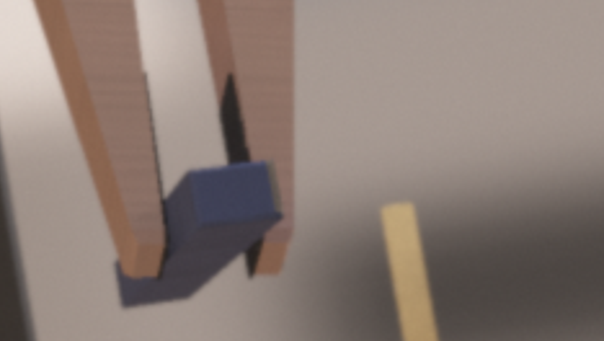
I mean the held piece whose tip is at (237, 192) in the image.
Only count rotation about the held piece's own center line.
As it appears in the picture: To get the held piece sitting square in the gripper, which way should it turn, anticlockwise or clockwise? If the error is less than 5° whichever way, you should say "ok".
clockwise
